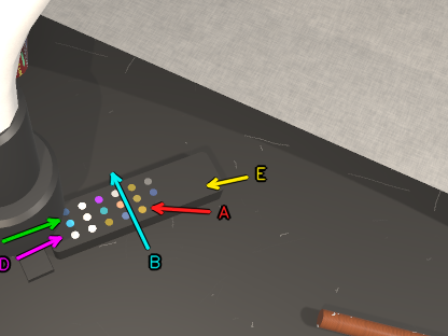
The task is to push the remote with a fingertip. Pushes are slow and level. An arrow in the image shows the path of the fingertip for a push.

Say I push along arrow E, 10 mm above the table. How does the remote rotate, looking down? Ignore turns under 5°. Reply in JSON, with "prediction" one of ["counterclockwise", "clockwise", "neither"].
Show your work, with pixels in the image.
The push goes from (246, 177) to (208, 185).
In the image, it goes mostly left.
The center of mass is at (132, 204).
The push's line passes through the center of mass.
Pushing left, through the center of mass, slides it with almost no turn.
Answer: {"prediction": "neither"}
